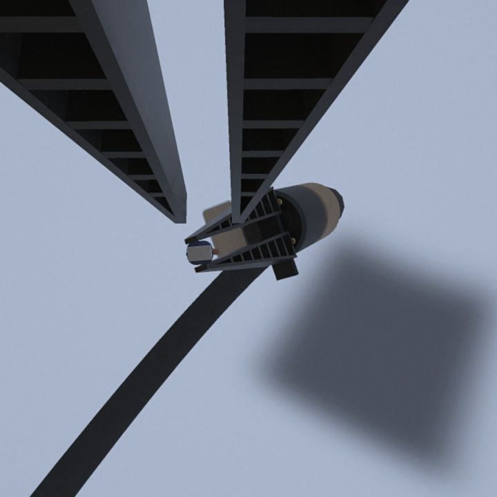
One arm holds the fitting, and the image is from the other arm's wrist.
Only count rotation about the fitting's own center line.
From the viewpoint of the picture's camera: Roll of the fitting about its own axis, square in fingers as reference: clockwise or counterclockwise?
Clockwise
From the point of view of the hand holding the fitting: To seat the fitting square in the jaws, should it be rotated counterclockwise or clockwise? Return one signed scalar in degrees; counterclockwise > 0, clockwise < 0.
-15
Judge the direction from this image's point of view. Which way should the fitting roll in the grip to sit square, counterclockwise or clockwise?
Counterclockwise
